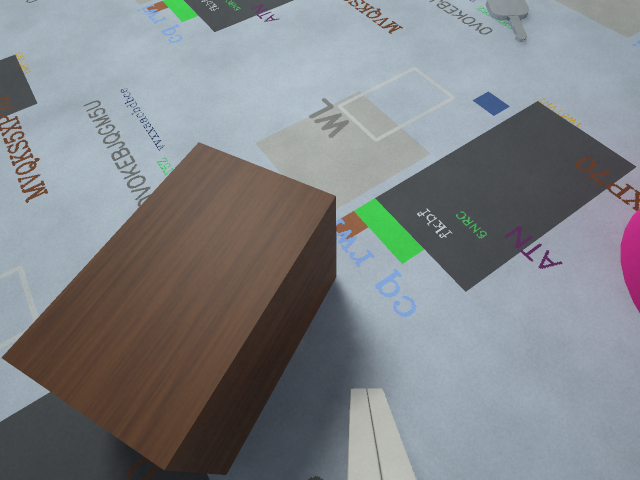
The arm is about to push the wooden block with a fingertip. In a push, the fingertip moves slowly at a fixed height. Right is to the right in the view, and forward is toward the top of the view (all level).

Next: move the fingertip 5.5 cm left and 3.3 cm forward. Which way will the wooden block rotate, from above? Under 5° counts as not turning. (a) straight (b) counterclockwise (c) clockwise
b
